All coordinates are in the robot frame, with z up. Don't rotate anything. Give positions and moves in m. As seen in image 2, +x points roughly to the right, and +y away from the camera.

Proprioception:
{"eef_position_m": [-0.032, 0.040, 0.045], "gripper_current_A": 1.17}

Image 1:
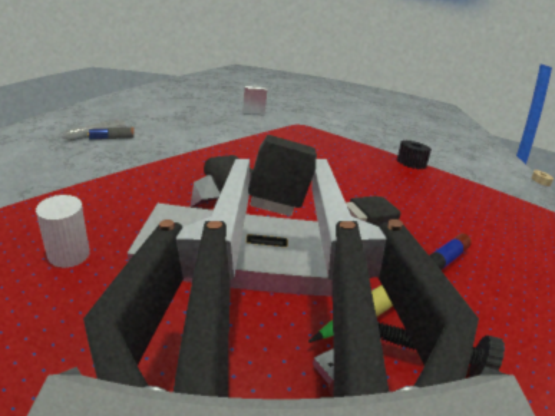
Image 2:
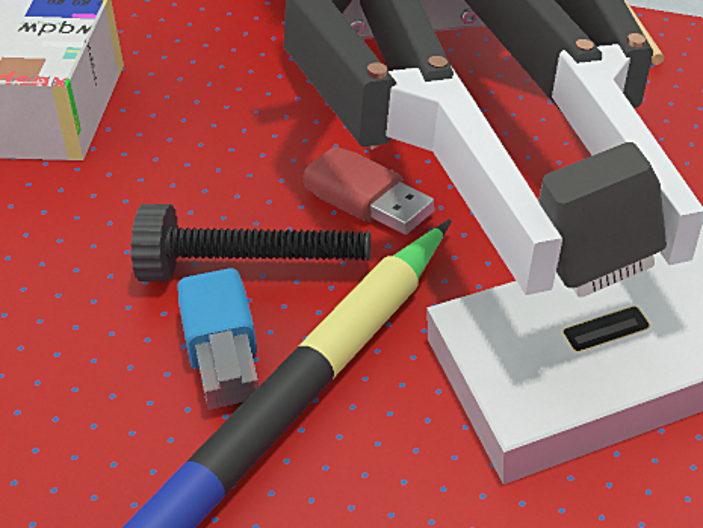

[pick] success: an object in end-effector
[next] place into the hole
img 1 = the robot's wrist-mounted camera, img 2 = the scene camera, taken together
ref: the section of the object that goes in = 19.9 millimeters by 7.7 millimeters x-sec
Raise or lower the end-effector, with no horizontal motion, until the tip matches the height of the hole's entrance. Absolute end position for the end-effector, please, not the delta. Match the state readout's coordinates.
[-0.032, 0.040, 0.026]

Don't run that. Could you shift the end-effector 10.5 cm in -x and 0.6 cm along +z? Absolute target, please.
[-0.137, 0.040, 0.051]

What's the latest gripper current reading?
1.17 A
